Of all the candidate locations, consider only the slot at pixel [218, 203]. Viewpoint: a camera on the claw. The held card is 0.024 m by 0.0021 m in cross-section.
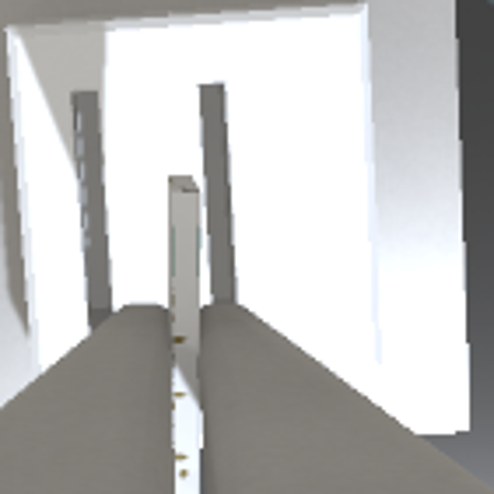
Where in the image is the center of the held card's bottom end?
(179, 314)
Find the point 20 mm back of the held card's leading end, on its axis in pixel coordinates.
(183, 340)
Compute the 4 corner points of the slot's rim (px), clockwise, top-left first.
(198, 84), (224, 82), (238, 320), (212, 322)
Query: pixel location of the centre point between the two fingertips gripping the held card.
(182, 331)
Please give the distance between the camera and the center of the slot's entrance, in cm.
20.7 cm
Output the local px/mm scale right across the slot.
9.8
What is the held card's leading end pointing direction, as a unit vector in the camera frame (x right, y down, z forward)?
[0.00, -0.11, 0.99]
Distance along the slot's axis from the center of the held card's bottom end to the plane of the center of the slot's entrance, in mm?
Unclear from nearly end-on: roughly 23 to 45 mm. A side view would help.
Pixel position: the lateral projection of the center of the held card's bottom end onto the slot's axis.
(236, 252)
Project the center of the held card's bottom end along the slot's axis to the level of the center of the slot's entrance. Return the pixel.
(170, 256)
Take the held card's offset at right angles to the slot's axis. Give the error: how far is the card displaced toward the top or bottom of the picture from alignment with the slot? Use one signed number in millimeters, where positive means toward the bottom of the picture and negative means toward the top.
+5.4 mm
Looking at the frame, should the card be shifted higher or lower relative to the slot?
Higher
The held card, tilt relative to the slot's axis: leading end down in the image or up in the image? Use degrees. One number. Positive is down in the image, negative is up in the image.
5
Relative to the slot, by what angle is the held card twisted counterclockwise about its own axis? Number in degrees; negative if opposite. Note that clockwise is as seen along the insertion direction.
-4
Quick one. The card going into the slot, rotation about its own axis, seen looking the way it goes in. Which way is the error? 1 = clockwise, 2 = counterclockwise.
1
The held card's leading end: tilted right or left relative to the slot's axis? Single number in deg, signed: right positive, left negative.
1
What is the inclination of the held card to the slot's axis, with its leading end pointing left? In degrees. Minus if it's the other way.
-1
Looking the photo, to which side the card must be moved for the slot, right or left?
Right
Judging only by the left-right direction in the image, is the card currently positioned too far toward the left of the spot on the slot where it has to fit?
Yes
